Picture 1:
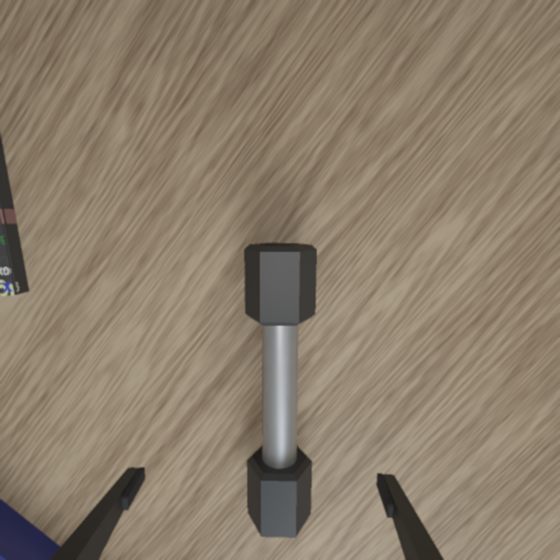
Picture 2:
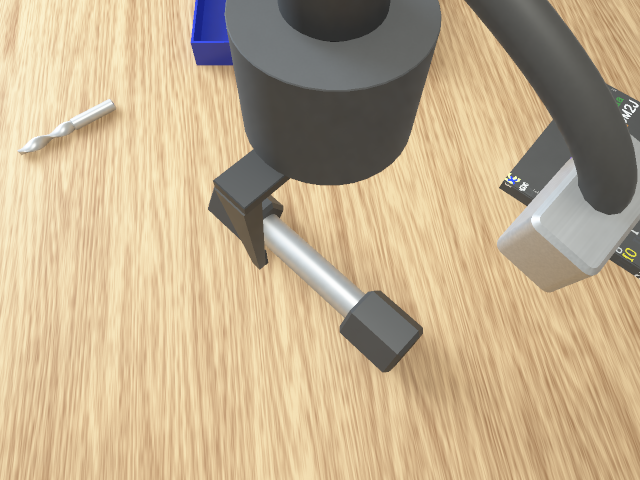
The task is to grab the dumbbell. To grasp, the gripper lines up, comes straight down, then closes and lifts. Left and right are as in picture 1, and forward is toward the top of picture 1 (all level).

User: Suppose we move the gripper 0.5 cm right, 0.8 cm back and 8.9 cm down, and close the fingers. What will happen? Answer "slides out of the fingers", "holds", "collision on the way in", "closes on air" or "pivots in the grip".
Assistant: holds

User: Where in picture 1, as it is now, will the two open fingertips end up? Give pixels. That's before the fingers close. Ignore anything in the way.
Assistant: (205, 391) and (350, 394)
